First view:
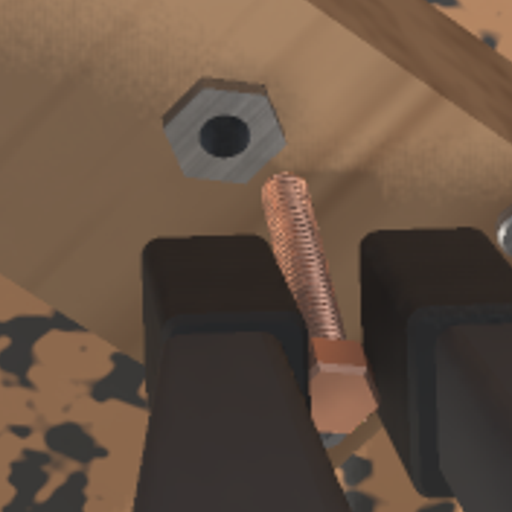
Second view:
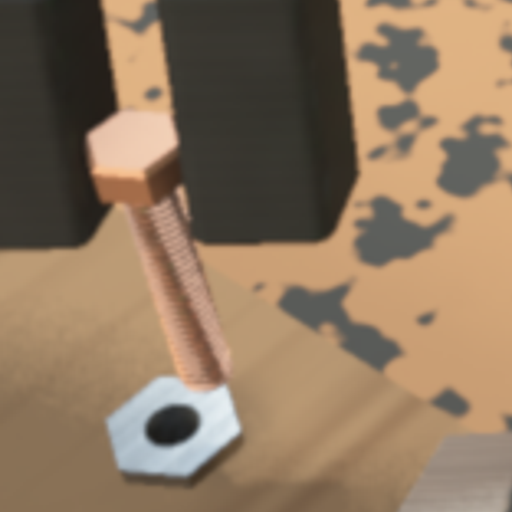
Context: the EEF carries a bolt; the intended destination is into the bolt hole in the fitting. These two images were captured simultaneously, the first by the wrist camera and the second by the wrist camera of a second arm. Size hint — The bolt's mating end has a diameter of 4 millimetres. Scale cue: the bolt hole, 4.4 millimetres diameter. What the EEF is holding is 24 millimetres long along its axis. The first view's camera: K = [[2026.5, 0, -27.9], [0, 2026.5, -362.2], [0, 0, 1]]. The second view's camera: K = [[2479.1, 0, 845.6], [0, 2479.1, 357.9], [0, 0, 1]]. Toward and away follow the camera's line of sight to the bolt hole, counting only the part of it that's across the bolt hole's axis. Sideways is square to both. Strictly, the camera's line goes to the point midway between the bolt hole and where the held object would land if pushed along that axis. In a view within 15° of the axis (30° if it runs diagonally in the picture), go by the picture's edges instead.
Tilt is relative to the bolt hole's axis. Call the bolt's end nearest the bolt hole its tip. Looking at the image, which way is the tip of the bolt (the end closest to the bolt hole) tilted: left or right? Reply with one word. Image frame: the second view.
left
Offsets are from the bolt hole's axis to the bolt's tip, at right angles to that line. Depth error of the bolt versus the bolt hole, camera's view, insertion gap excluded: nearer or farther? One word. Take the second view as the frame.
nearer
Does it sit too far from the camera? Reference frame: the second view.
No.
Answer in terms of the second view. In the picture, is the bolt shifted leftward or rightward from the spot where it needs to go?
It's shifted rightward.
